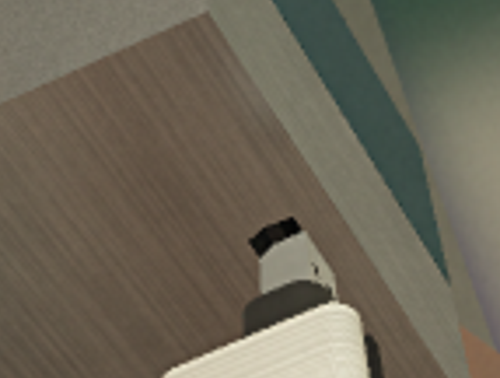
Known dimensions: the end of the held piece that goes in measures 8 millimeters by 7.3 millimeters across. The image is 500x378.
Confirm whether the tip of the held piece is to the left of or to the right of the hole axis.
right
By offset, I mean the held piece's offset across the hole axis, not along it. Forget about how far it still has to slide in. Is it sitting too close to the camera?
Yes
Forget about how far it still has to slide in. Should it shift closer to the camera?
No
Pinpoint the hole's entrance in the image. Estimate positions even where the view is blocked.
[281, 245]
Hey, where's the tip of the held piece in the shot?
[294, 262]
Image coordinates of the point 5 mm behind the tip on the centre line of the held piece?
[296, 288]
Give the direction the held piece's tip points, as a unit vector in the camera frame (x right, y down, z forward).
[0.05, -0.42, 0.91]
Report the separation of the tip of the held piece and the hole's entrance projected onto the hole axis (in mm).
15 mm
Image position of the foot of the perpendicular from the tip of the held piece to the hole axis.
[288, 326]
